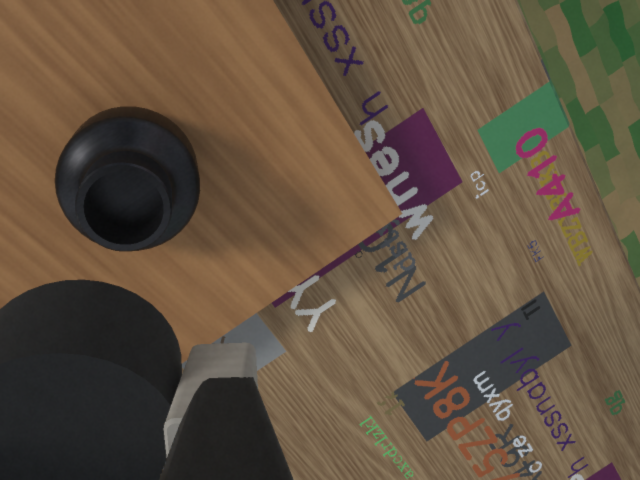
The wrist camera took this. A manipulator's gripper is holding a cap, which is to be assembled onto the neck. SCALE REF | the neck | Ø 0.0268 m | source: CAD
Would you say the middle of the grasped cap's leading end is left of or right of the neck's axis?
Left
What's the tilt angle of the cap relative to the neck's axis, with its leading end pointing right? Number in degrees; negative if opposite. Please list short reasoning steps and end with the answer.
Leading end at [82, 368]
20 mm back along its center line: [64, 442]
If it were straight, that would be at [64, 442]
The difference has a component of 0.1 px left
At about 7.36 px/mm, that's 0.1 / 7.36 = 0.0 mm
Its tail end leans asin(0.0 / 20) = 0° that way
=> 0
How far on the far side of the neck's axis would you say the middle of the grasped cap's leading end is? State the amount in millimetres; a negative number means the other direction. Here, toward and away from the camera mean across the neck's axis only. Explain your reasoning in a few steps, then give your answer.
Leading end at [82, 368], neck at [124, 208]
Gap along the axis ≈ 79.5 mm
Pushed straight on, it lands at [117, 221]
Its miss has a component of 13.6 px away from the camera
Scale that way ≈ 3.3 px/mm
Offset = 13.6 / 3.3 = 4.1 mm
=> +4.1
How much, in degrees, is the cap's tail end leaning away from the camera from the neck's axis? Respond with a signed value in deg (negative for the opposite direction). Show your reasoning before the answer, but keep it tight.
If it were straight, the cap would be seen about 32° from end-on
It's seen about 32° from end-on
Its tail end leans 32 - 32 = 0°
=> 0
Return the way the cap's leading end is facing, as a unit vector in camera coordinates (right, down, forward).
[-0.22, -0.35, 0.91]
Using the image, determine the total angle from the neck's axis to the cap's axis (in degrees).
0
